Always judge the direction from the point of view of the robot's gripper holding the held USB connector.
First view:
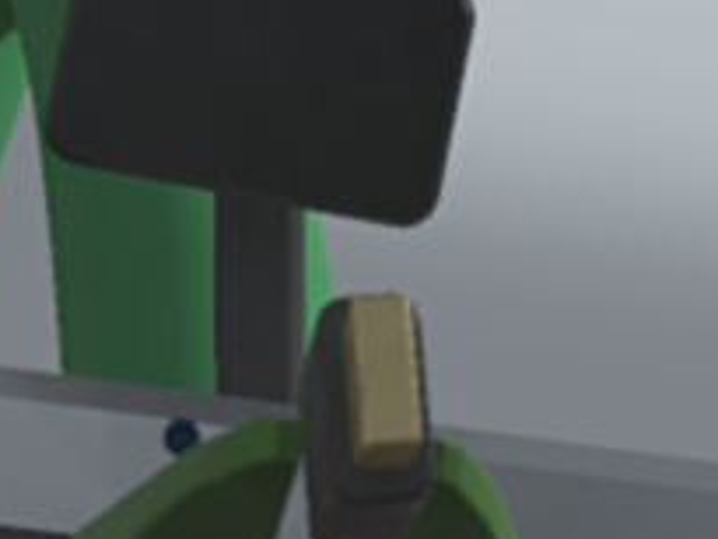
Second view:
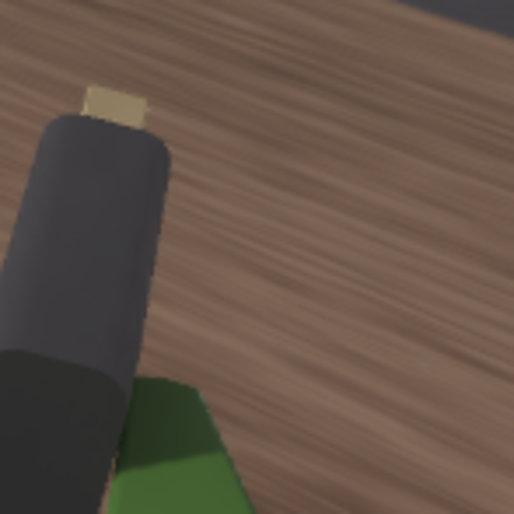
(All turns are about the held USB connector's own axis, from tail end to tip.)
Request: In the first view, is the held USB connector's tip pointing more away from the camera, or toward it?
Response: toward
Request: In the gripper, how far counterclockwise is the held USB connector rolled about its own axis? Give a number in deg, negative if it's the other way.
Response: -12
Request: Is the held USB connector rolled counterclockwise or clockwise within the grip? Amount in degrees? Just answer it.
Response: clockwise, 12°
